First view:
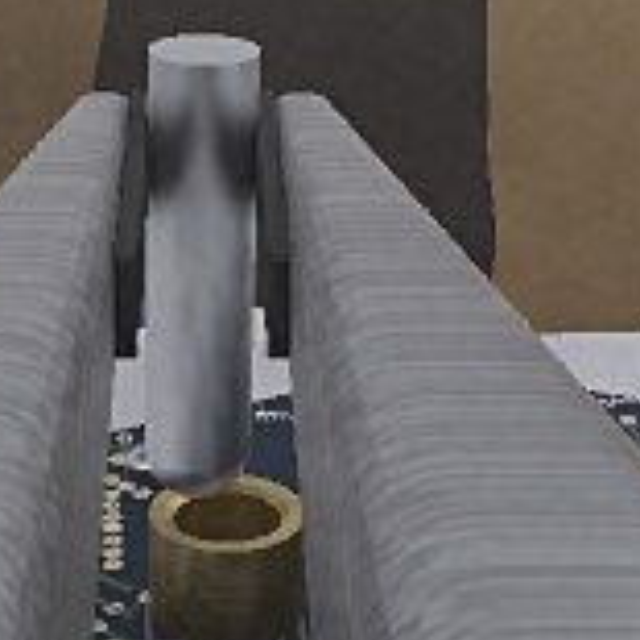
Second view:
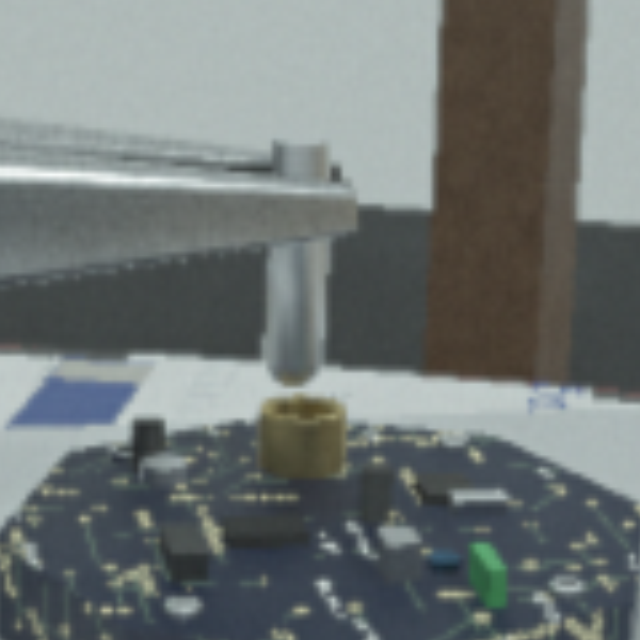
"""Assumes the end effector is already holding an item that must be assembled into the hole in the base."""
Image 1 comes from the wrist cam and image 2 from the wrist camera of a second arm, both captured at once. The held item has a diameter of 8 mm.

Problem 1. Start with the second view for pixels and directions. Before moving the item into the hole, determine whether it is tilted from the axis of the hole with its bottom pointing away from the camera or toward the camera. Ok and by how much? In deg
away, 1°
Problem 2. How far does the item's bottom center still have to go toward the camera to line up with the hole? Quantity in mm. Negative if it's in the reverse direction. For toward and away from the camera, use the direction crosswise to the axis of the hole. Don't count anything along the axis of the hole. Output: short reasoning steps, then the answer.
The second view: bottom at (292, 385), hole at (303, 407)
The first view: bottom at (196, 491), hole at (227, 511)
Let g be the gap along the axis, d the offset away from the second view's camera, and s the offset to the right in the second view
s ≈ -1.6 mm
In the second view it looks 2.9 mm out along the axis: 0.95 g + 0.31 d = 2.9
In the first view it looks -2.3 mm across the axis (right is positive): -0.99 d + 0.14 s = -2.3
Solving: g = 2.4 mm, d = 2.1 mm
So: 2.1
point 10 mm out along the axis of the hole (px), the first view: (227, 390)
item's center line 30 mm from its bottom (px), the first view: (203, 109)
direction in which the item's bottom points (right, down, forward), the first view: [-0.02, 0.96, 0.26]
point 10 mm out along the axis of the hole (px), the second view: (305, 336)
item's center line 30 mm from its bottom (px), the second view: (301, 170)
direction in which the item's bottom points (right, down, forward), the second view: [-0.03, 0.94, 0.34]
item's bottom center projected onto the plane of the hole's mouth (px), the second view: (292, 402)
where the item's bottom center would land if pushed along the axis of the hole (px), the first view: (196, 519)
